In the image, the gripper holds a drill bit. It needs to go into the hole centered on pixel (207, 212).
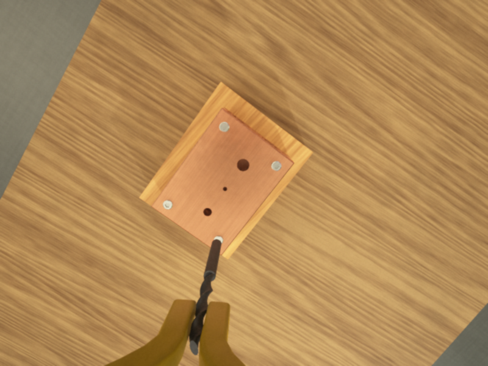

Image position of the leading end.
(216, 243)
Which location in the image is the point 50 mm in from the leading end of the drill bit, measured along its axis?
(198, 329)
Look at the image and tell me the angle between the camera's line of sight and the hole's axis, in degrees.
18.3 degrees
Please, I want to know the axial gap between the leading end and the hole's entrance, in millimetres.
28 mm
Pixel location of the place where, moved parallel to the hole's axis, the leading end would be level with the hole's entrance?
(222, 219)
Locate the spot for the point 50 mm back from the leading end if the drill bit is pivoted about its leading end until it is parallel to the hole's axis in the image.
(198, 329)
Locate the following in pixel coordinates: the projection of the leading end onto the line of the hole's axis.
(199, 235)
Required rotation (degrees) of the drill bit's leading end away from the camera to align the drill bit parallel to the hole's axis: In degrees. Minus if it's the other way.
0.0
